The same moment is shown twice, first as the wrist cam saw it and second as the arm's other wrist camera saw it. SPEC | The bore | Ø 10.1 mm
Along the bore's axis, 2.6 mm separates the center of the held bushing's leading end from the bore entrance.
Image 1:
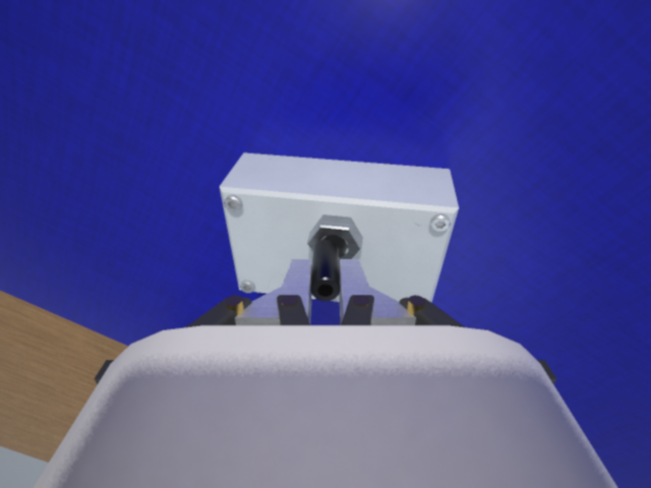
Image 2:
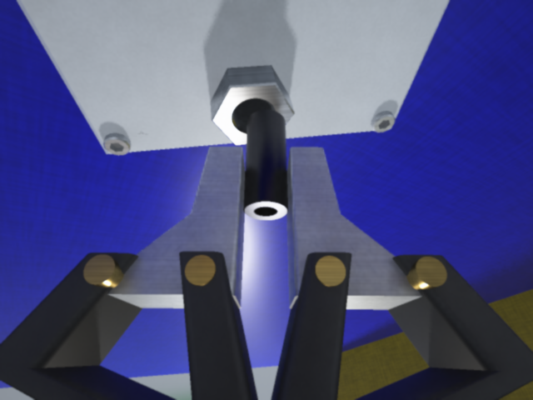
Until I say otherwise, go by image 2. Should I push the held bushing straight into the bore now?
Not yet. Tilt the held bushing's back end 9° right and 7° toward the camera, pivoting on its leading end. Move the held bushing 2.8 mm left. Then push it straight in.
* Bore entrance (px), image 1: (333, 246)
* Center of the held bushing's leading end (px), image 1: (325, 250)
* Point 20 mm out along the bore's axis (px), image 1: (326, 284)
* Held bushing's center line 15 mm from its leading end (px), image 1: (325, 274)
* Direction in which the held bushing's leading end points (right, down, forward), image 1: [0.00, -0.52, 0.86]
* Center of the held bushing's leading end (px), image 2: (266, 123)
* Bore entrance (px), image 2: (253, 117)
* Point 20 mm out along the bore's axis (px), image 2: (265, 179)
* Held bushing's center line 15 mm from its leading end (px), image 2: (266, 175)
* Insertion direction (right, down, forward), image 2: [-0.14, -0.81, 0.57]
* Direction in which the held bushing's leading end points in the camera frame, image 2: [0.01, -0.89, 0.46]
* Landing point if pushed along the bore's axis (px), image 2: (264, 116)
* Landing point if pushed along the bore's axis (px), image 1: (326, 246)
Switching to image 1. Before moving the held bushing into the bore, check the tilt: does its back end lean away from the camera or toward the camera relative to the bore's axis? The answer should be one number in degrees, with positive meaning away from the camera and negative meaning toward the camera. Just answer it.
-9
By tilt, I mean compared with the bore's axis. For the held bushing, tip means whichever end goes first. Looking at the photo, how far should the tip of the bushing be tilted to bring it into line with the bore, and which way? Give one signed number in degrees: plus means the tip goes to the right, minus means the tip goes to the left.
7°
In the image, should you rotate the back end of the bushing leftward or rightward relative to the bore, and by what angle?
Leftward, 7°
